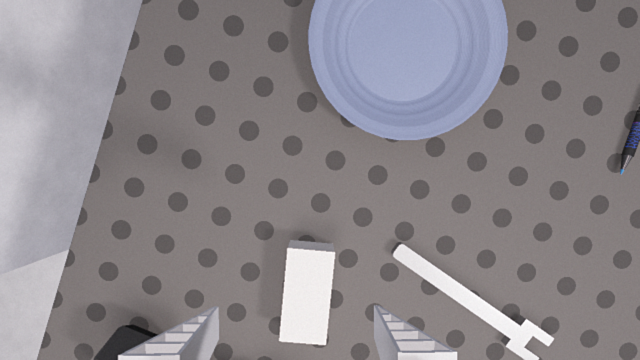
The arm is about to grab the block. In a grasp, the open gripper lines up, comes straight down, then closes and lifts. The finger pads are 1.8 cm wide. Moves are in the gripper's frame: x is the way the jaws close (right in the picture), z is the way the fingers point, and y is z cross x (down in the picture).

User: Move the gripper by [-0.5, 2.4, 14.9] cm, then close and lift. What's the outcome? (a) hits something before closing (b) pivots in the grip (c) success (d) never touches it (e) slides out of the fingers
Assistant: c
